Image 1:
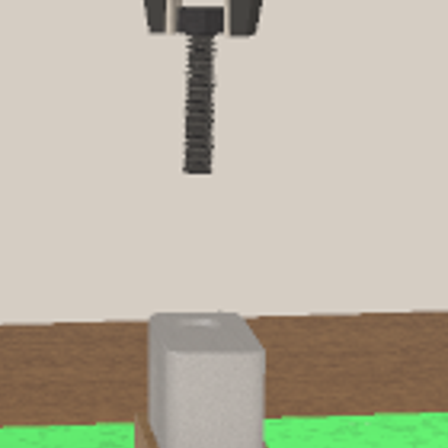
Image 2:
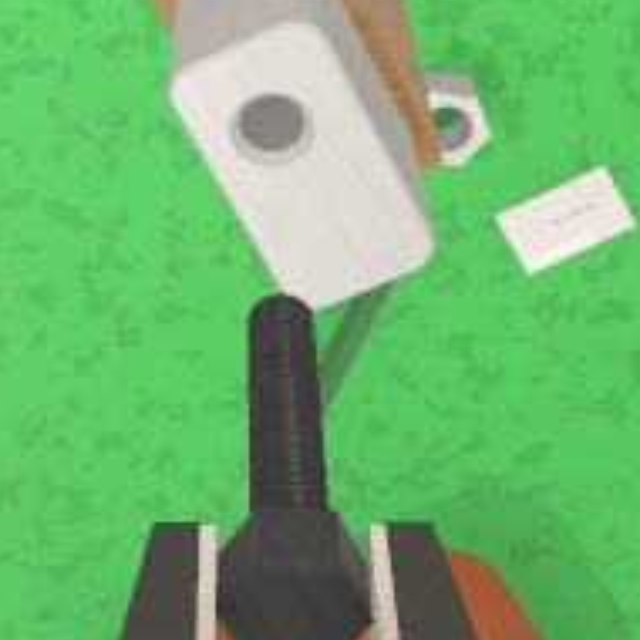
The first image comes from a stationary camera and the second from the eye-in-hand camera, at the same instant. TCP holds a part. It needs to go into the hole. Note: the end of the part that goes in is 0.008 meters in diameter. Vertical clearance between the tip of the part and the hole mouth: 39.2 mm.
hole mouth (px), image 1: x=197, y=323
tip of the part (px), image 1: x=197, y=172
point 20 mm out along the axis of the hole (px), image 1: x=197, y=246
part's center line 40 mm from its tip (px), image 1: x=202, y=13
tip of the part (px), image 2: x=280, y=321
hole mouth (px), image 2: x=272, y=130
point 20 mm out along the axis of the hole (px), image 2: x=276, y=215
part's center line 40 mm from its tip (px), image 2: x=293, y=608
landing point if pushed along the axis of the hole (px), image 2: x=272, y=134
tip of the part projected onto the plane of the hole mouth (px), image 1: x=196, y=324
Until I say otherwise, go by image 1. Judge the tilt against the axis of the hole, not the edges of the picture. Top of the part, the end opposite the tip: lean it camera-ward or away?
Camera-ward
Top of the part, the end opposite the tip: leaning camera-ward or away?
Away
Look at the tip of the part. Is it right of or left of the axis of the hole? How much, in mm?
left, 0.2 mm
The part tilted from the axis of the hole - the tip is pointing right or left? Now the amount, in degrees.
left, 1°
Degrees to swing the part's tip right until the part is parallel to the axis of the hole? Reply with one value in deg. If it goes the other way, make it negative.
1
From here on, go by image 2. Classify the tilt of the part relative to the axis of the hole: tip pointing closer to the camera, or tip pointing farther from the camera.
farther
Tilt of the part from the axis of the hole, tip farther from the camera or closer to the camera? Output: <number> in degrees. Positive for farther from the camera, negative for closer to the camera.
3
